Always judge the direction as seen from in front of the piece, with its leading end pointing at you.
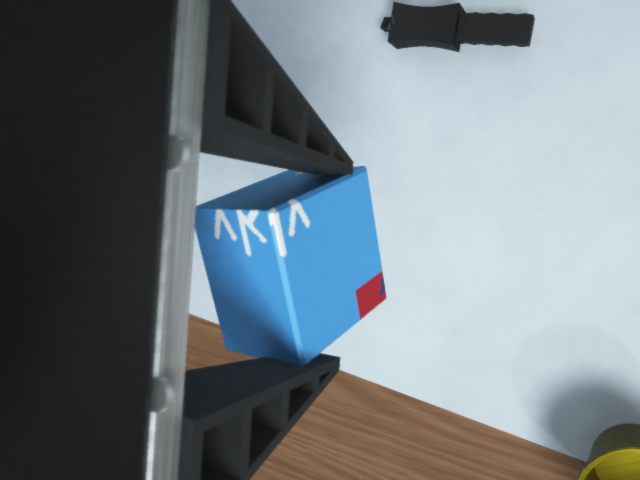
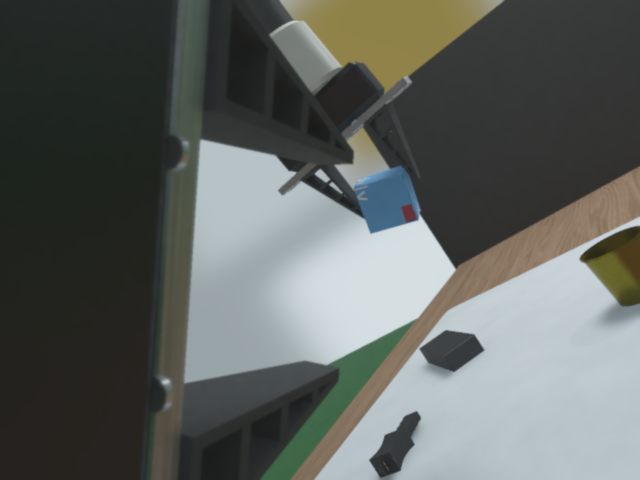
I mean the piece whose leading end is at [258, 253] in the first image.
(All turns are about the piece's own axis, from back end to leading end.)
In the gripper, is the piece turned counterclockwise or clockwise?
clockwise
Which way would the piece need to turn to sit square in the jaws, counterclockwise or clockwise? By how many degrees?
counterclockwise, 22°
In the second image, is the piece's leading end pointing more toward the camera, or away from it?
toward
